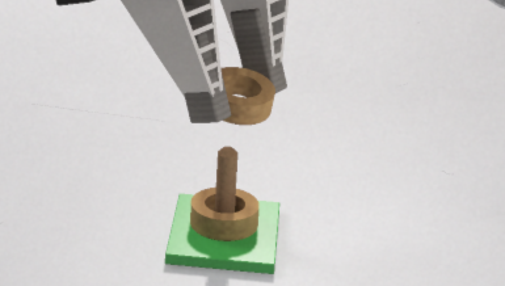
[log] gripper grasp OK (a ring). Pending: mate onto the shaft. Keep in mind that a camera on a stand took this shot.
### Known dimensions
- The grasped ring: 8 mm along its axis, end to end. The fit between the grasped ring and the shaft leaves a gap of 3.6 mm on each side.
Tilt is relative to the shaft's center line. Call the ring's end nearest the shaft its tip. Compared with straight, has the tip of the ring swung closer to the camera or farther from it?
farther

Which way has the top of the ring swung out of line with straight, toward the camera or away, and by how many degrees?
Toward the camera, 7.9°

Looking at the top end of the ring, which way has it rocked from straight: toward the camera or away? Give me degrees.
Toward the camera, 7.9°

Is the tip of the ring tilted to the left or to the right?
The tip is tilted to the left.

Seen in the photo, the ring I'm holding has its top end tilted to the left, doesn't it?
No

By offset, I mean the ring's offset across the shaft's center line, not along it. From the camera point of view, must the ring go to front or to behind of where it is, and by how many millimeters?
To front, 5.4 mm

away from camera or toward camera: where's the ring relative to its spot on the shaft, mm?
away from camera, 5.4 mm

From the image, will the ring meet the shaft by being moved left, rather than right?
Yes

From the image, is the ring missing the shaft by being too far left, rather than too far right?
No
